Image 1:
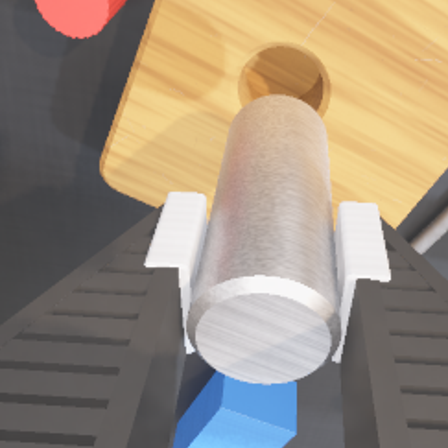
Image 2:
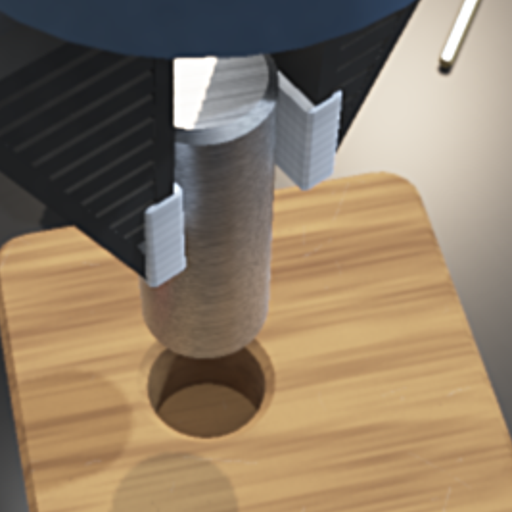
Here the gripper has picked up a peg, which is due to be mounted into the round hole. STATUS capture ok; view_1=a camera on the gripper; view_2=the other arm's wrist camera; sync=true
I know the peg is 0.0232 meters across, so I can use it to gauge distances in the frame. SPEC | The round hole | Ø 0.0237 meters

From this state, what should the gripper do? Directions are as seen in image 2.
It's lined up and straight, so guide it straight in.
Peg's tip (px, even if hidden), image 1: (277, 139)
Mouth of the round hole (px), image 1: (280, 93)
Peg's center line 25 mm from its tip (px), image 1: (273, 198)
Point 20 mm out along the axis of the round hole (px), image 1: (277, 126)
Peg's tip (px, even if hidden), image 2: (205, 307)
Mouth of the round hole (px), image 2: (206, 380)
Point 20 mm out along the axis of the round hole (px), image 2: (204, 327)
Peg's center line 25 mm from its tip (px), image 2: (203, 227)
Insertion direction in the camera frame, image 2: [0.02, 0.54, 0.84]
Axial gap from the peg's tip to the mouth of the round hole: 27 mm
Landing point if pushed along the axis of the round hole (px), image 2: (206, 380)
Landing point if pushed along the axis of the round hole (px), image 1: (280, 93)
